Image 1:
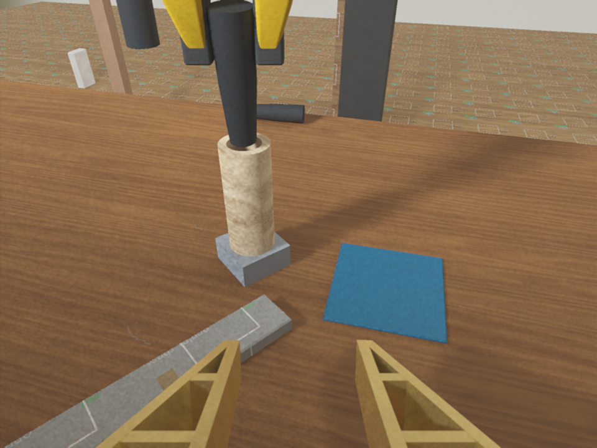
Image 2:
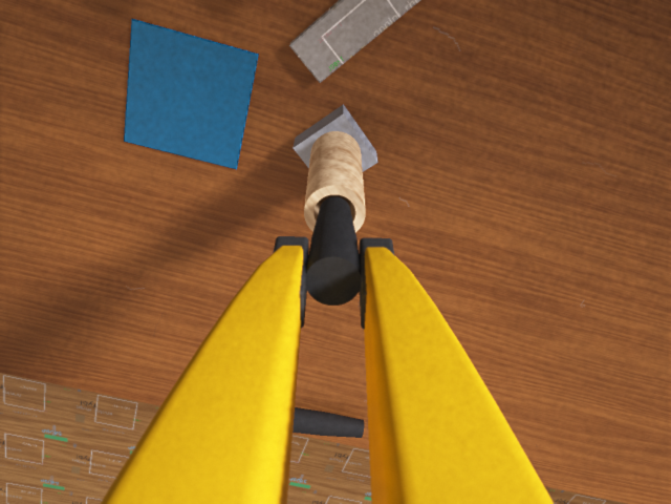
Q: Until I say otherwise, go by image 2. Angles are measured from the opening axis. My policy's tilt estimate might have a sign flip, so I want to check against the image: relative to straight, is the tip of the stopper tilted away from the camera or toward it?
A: The tip is tilted away from the camera.

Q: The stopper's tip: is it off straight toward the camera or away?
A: Away, by 6°.

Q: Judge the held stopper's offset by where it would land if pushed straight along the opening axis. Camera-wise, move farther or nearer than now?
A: Farther
